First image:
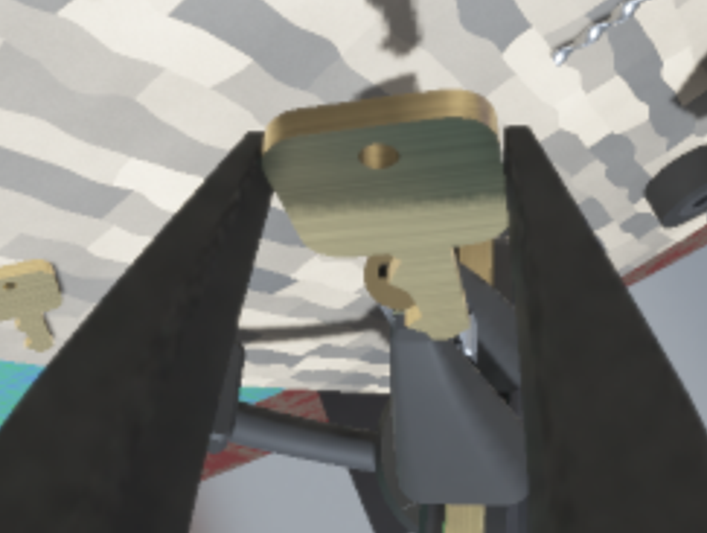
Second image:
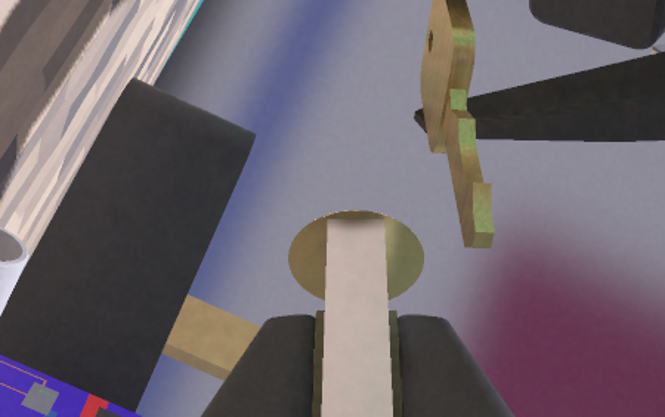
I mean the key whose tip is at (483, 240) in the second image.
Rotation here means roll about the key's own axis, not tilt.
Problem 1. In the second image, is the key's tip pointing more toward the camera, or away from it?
toward
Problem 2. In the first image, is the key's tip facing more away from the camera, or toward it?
away
